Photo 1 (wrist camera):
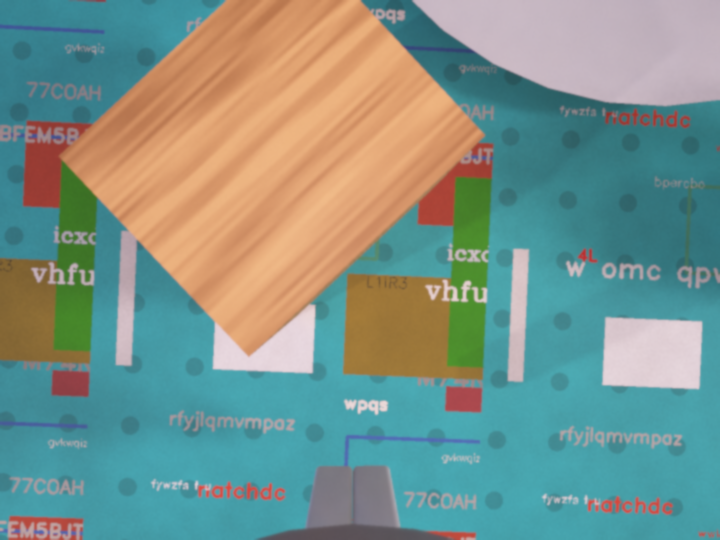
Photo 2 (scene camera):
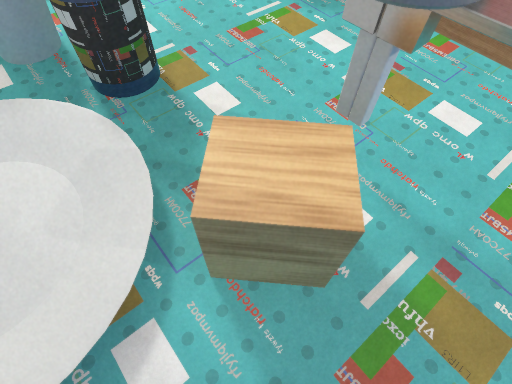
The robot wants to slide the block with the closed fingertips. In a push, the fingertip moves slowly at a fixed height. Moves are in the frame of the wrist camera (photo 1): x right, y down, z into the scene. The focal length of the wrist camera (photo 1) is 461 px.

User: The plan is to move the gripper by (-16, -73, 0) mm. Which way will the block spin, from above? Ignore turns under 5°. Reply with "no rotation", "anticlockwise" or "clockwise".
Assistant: clockwise

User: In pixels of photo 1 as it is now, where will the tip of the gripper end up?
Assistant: (298, 240)

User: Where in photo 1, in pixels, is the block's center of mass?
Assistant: (295, 180)

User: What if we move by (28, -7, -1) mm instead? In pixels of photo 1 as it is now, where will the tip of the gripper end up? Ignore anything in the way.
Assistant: (445, 462)
